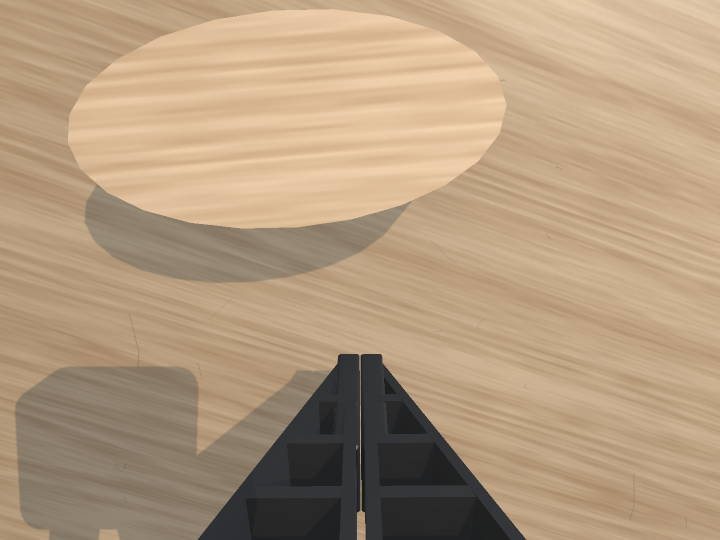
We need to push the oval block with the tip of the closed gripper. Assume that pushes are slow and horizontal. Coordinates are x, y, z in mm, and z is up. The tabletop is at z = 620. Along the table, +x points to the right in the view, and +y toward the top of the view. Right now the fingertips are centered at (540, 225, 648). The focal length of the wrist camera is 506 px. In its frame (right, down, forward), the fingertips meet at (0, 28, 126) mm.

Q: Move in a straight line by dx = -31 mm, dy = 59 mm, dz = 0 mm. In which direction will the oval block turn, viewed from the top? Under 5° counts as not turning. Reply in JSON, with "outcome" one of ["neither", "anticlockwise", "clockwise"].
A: {"outcome": "clockwise"}
